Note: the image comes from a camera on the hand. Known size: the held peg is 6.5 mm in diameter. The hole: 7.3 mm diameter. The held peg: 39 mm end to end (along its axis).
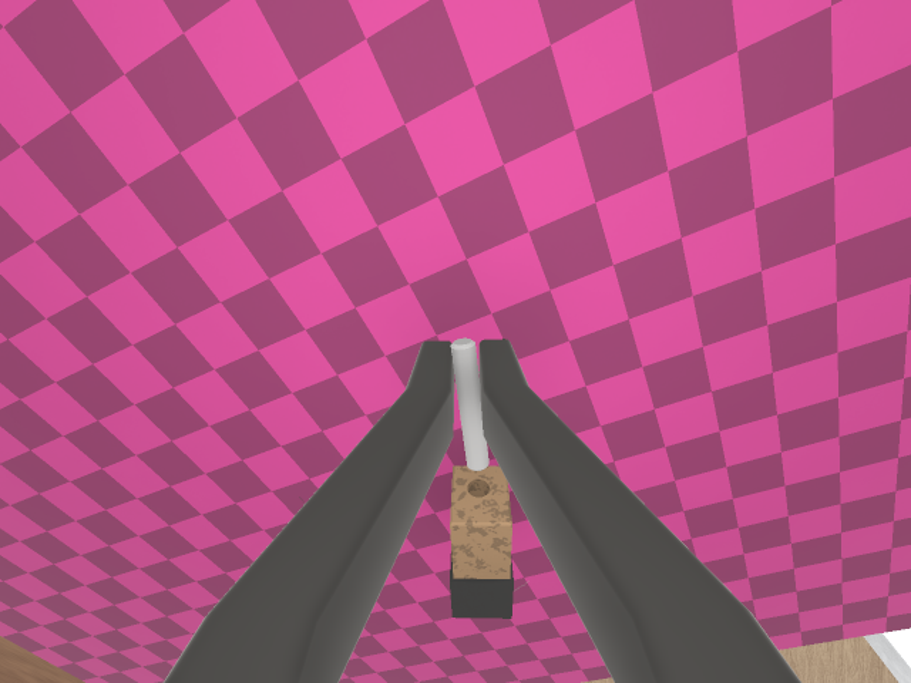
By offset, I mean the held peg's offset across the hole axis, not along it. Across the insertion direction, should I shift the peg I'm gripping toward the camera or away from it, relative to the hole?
I should shift it away from the camera.
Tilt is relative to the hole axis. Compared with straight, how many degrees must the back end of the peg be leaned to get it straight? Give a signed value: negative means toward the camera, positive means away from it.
-8°
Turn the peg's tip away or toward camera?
away
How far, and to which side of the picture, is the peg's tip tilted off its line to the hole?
5° to the right
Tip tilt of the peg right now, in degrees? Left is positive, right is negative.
-5°
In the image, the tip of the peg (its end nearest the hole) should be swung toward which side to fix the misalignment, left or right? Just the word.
left
